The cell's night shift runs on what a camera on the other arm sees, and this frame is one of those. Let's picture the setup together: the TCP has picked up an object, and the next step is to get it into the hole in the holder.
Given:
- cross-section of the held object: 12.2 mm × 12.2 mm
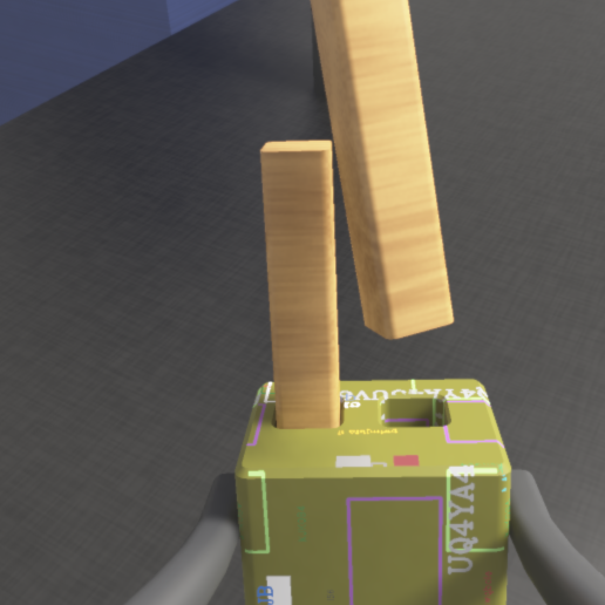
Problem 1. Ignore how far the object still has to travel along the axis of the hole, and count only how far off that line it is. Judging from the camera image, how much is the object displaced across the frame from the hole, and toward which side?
0.9 mm toward the left

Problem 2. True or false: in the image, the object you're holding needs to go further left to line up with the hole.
False

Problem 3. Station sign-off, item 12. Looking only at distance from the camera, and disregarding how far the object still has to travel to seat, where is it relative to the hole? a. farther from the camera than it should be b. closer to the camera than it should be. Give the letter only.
b

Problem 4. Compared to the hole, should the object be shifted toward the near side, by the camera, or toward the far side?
Toward the far side, 18.5 mm.

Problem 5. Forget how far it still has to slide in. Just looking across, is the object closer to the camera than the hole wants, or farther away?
closer

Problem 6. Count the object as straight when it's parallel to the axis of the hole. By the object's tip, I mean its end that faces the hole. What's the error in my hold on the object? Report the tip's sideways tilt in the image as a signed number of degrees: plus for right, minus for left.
8.2°

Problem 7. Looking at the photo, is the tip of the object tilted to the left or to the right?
To the right.

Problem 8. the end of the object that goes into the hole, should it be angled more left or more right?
left

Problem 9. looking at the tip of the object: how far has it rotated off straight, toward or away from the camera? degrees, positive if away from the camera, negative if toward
-3.5°

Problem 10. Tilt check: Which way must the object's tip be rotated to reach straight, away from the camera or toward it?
The tip must be rotated 3.5° away from the camera.

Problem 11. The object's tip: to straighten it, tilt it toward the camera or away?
Away, by 3.5°.
